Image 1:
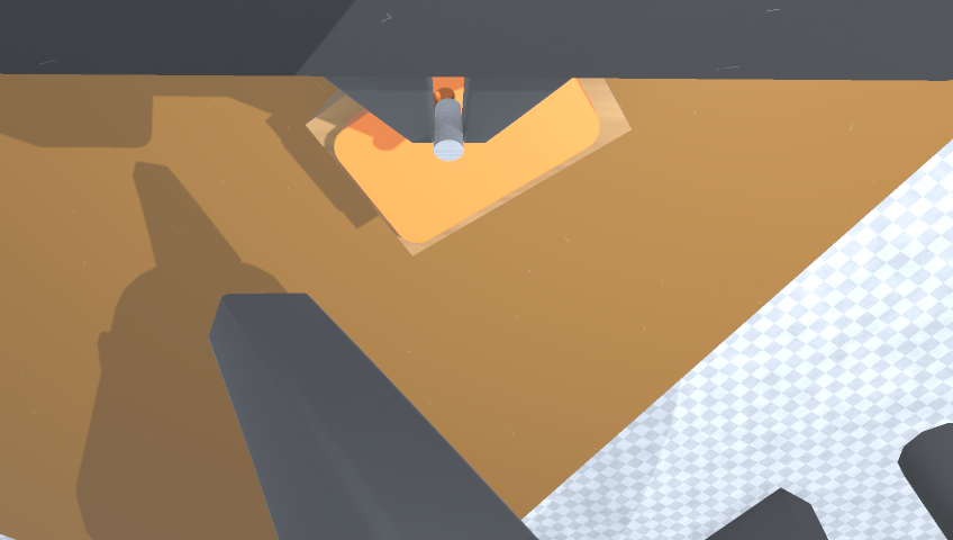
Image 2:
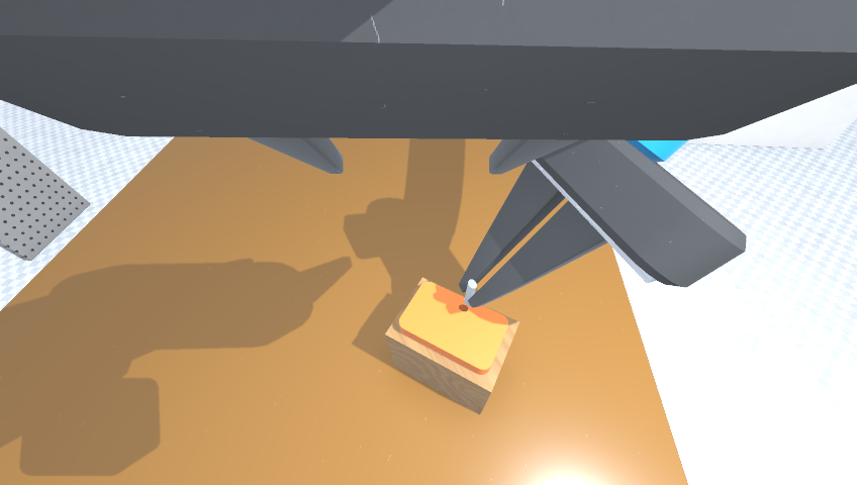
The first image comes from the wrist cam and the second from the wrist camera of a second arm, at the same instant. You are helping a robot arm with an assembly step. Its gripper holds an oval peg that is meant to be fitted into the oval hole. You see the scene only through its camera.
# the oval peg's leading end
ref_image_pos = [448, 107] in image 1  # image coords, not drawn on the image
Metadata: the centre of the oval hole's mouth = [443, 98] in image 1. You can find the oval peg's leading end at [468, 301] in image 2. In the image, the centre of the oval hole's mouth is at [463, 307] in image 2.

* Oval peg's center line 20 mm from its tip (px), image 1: [448, 130]
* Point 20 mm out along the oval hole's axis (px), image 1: [436, 116]
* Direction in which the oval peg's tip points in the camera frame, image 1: [-0.04, -0.55, 0.83]
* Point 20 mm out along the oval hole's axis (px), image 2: [465, 296]
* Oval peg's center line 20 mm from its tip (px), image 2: [470, 292]
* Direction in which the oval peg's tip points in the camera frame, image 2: [0.00, 0.54, 0.84]
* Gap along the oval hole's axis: 15 mm
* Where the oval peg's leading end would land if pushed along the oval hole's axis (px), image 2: [466, 310]
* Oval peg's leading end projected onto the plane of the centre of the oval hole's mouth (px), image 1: [452, 94]
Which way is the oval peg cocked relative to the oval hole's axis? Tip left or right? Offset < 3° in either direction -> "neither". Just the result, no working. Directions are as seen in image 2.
neither
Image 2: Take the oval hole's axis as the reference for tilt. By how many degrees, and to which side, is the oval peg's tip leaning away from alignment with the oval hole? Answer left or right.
2 degrees, left
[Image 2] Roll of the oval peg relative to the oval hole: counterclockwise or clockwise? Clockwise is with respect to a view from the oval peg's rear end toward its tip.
Clockwise
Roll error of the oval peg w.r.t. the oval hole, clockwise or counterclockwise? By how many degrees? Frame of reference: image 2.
35° clockwise
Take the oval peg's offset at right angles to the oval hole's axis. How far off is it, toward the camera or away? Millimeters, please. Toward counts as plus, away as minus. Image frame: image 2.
+2 mm
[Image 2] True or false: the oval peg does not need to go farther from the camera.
False
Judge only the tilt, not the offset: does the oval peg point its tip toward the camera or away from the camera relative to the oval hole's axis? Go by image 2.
Away
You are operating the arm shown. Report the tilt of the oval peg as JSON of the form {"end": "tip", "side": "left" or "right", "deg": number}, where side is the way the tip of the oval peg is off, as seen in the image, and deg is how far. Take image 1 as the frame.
{"end": "tip", "side": "left", "deg": 6}
